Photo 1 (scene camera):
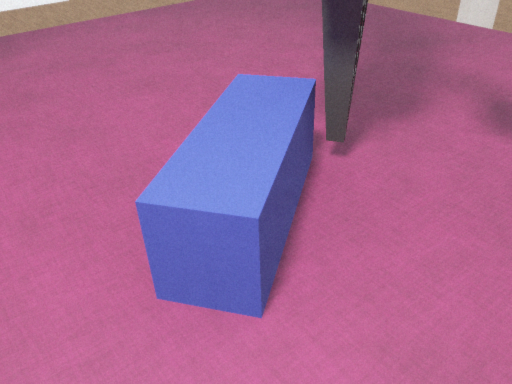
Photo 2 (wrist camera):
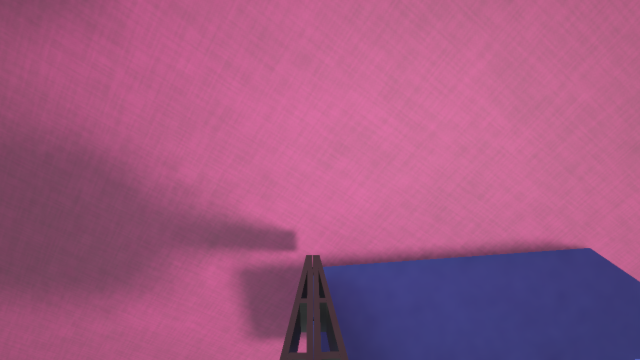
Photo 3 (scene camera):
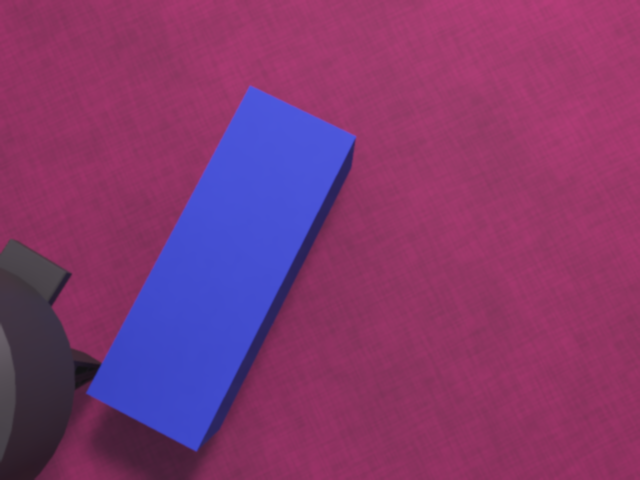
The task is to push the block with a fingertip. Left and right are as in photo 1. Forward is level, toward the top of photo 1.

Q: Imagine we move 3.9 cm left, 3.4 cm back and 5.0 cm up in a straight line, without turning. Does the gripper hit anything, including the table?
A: Yes
